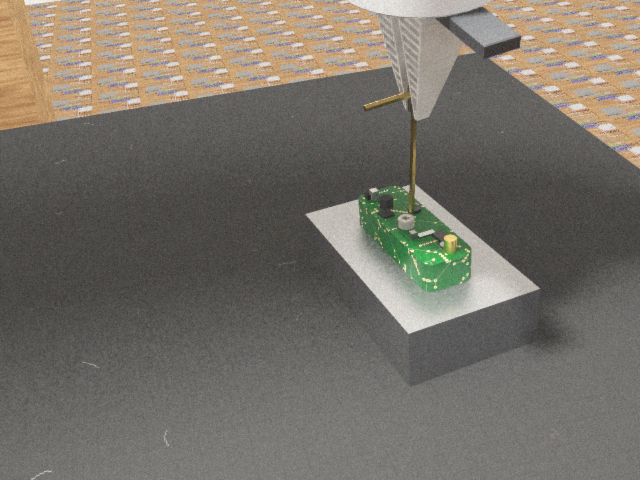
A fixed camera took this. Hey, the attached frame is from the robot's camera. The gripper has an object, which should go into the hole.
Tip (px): (411, 211)
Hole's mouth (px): (406, 217)
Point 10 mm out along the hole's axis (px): (405, 201)
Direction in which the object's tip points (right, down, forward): [0.06, 0.72, 0.69]
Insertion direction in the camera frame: [0.07, 0.85, 0.52]
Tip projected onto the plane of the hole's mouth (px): (411, 215)

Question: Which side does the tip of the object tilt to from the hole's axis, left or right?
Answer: Left

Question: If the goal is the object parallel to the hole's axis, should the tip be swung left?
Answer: No

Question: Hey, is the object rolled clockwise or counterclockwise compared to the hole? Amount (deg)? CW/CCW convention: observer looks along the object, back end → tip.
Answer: Unclear from this view: somewhere between 16 degrees clockwise and 57 degrees counterclockwise. I'd look again from closer, or from another side.

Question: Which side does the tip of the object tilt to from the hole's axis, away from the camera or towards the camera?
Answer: Away
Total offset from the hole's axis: 3.4 mm
